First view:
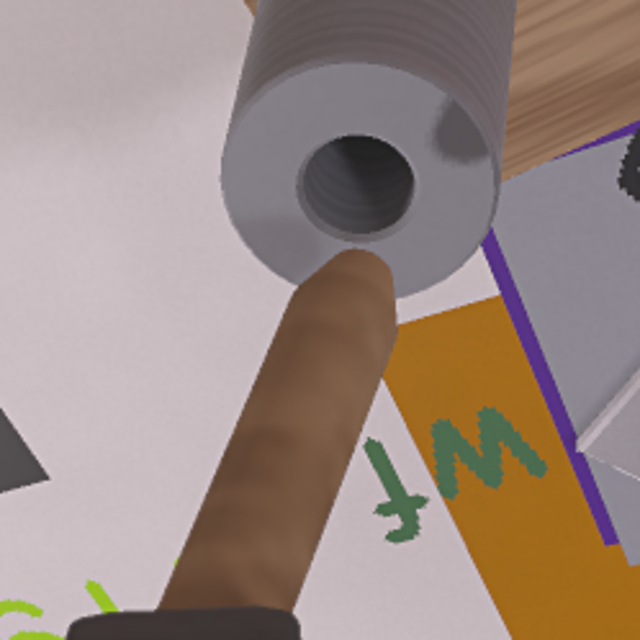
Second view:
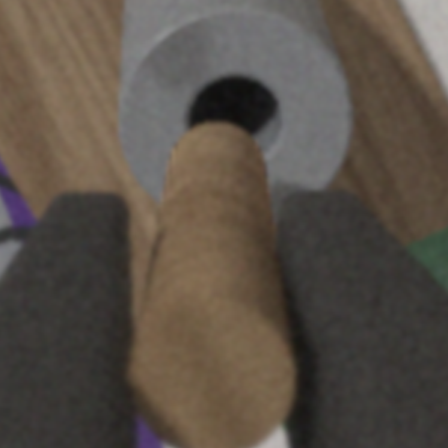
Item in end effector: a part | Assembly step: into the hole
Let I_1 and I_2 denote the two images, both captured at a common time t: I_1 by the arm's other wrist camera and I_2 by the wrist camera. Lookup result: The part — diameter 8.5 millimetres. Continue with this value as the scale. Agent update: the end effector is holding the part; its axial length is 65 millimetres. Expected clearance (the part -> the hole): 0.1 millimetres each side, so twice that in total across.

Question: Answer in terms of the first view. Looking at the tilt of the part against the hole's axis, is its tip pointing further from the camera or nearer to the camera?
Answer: Nearer
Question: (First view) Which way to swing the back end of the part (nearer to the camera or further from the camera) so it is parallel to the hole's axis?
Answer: Nearer
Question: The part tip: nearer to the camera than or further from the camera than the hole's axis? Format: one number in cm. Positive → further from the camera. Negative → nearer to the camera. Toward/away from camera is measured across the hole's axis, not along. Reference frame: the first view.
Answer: +0.18
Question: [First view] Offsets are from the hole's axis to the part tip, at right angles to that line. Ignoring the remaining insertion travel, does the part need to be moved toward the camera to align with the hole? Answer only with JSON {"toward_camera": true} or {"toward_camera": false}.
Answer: {"toward_camera": true}
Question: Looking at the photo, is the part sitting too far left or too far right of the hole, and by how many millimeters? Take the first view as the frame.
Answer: Too far right, 1.2 mm
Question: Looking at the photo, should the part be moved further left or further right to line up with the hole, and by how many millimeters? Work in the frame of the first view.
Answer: Further left, 1.2 mm
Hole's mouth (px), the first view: (358, 189)
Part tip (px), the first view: (360, 276)
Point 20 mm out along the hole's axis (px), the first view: (330, 360)
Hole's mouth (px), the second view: (235, 122)
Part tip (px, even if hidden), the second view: (217, 161)
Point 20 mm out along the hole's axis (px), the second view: (246, 200)
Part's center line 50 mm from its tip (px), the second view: (213, 305)
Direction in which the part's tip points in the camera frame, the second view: [0.08, -0.13, 0.99]
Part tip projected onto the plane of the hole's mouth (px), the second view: (213, 131)
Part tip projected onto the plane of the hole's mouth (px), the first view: (370, 211)
